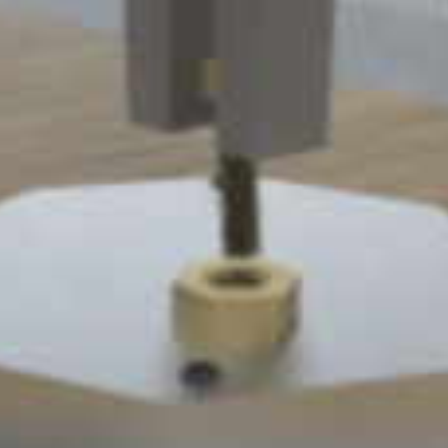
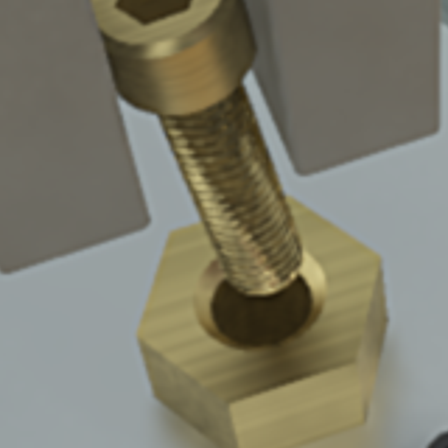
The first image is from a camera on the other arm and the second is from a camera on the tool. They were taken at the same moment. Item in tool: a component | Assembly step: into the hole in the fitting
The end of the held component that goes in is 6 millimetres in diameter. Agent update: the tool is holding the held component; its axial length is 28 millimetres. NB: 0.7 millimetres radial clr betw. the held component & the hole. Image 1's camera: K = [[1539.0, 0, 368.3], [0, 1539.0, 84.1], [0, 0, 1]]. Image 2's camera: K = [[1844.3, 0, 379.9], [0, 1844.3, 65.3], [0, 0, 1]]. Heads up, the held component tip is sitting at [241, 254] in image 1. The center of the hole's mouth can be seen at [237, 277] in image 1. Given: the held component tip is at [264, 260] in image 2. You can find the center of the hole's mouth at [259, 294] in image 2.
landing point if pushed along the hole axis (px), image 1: [241, 279]
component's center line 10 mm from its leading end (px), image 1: [238, 183]
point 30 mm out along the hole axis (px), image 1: [242, 66]
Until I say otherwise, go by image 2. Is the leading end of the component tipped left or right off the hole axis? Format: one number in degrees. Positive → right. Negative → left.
+6
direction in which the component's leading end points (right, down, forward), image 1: [0.04, 0.99, 0.14]
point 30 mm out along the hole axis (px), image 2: [201, 2]
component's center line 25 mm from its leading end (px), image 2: [172, 28]
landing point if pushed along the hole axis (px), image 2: [269, 290]
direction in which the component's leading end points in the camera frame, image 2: [0.17, 0.63, 0.75]
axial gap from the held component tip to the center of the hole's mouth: 3.6 mm
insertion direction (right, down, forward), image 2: [0.07, 0.67, 0.74]
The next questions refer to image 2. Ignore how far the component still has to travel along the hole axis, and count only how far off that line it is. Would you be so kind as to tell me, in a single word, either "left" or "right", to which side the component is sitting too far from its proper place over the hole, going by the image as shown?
right
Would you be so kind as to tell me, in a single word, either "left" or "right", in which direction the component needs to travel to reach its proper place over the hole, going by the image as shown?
left
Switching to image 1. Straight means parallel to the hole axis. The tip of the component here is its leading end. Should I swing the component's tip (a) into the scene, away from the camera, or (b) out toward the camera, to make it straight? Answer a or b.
a
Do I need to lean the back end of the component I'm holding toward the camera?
Yes.
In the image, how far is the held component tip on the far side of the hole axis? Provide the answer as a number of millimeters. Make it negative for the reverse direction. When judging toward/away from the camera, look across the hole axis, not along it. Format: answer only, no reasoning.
-0.6
